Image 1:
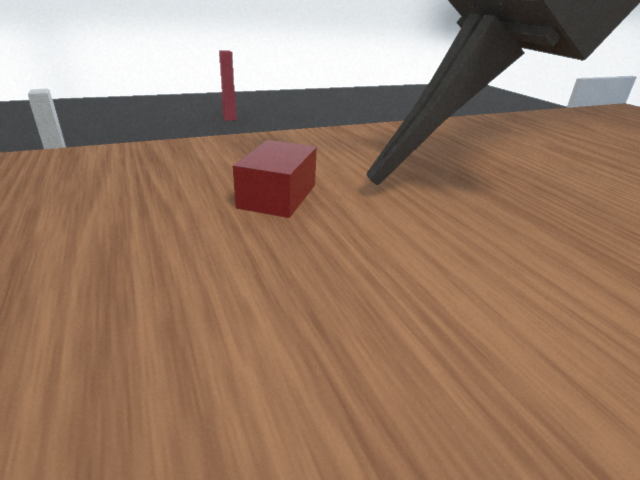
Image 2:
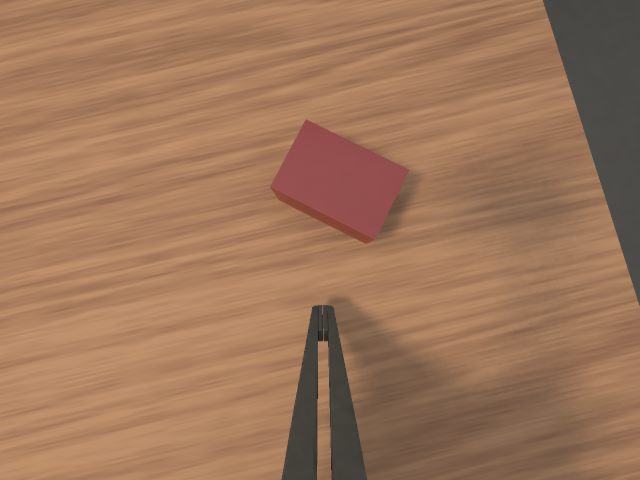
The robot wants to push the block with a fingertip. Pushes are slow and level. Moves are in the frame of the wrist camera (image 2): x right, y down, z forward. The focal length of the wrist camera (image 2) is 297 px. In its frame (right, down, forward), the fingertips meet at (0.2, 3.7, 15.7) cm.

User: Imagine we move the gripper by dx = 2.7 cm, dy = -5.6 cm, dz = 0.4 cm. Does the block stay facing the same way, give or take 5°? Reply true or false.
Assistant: false

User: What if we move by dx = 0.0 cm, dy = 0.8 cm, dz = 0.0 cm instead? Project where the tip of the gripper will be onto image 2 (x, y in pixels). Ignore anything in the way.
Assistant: (322, 324)
